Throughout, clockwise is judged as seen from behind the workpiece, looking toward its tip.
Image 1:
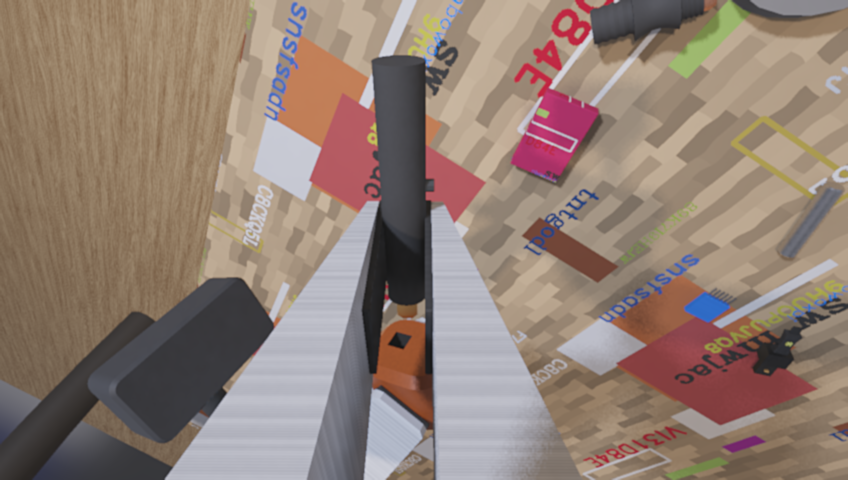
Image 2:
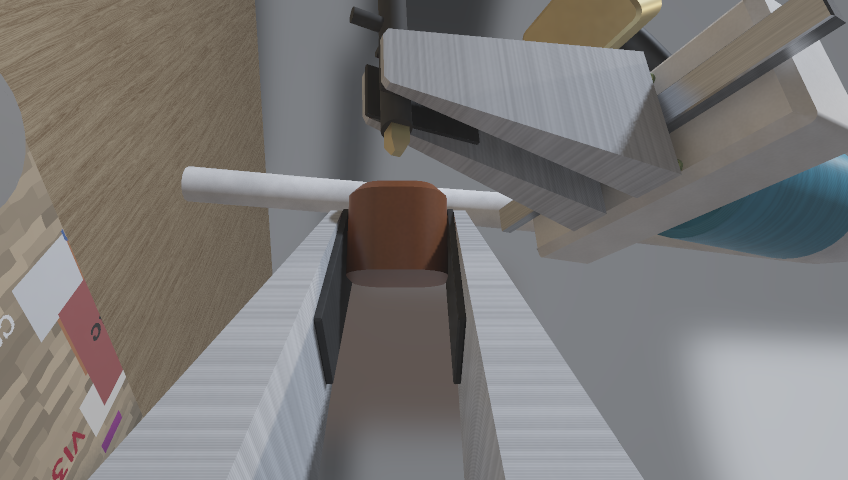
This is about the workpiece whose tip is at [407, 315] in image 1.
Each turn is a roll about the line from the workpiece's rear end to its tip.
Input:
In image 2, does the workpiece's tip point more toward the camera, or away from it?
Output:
Toward

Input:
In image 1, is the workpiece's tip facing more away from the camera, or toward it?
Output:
Away
